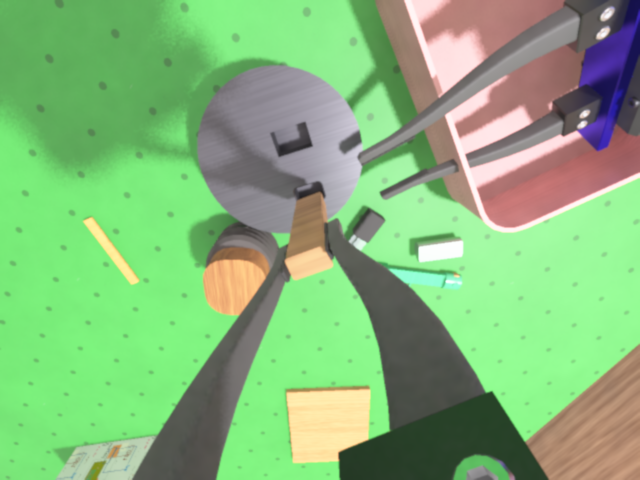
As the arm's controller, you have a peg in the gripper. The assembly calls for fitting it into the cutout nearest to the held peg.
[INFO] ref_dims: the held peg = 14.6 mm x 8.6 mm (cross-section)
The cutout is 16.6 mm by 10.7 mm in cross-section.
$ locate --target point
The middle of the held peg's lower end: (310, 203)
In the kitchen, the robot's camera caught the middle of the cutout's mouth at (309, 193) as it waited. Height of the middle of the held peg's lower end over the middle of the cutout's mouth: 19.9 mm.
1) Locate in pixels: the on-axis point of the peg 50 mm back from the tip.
(309, 237)

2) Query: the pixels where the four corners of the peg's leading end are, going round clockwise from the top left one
(295, 201), (320, 191), (326, 206), (301, 215)

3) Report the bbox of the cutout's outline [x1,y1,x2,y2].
[293, 181, 325, 205]

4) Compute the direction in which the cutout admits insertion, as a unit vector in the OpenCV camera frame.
[-0.02, -0.41, 0.91]

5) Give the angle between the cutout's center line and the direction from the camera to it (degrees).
16 degrees

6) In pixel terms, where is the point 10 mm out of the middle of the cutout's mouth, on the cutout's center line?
(309, 198)

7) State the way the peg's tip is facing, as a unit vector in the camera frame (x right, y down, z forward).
[-0.02, -0.38, 0.93]

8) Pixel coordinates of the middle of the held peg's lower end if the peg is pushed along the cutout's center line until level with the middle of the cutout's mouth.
(310, 193)

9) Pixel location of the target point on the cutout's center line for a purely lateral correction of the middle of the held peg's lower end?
(309, 204)

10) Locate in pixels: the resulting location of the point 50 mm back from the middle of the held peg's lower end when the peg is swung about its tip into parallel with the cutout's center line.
(310, 242)

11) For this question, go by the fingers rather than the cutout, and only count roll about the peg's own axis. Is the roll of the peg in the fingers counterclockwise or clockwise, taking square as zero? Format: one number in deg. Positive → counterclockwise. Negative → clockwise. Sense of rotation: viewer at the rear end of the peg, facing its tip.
-8

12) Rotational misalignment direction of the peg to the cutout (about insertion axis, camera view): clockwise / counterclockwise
counterclockwise

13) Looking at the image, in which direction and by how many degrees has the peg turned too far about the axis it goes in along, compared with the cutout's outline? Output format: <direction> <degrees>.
counterclockwise 4

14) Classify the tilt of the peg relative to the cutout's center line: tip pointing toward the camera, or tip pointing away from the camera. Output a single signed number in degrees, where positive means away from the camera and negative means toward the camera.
+2

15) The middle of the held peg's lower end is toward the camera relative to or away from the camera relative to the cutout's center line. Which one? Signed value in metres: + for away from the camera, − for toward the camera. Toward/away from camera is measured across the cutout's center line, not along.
0.000
